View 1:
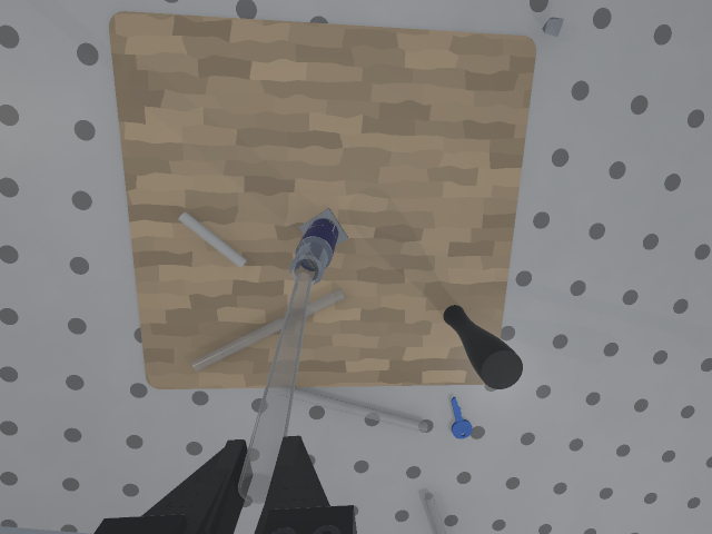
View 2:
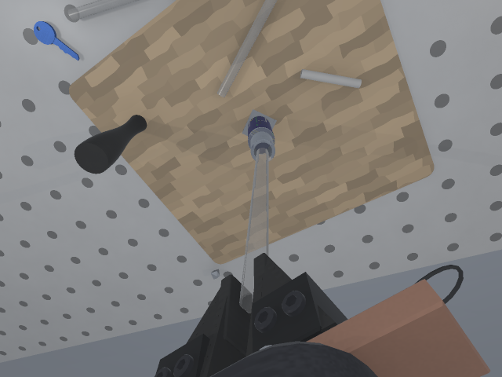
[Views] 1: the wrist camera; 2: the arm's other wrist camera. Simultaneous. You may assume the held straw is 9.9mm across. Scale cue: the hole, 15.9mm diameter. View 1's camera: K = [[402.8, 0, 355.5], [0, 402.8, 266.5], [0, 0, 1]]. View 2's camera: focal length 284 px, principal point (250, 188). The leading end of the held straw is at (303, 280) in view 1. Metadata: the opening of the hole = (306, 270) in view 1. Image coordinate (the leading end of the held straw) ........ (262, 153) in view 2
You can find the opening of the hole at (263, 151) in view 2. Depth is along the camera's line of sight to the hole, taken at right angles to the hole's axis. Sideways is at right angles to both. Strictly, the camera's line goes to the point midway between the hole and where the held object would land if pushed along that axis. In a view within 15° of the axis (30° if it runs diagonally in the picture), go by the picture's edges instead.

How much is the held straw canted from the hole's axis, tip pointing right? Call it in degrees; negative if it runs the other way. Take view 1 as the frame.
-3.8
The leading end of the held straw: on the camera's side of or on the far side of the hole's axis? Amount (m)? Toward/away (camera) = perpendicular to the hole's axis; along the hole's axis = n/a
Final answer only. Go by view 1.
far side, 0.0020 m
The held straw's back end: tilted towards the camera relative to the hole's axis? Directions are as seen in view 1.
yes
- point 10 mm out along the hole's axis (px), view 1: (304, 276)
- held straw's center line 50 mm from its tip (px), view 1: (296, 313)
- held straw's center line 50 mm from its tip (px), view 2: (261, 177)
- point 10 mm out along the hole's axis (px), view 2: (263, 154)
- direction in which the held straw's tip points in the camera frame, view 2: [0.05, -0.44, 0.90]
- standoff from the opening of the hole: 0.0119 m
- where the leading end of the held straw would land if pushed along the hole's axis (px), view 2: (261, 149)
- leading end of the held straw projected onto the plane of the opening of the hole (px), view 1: (306, 273)
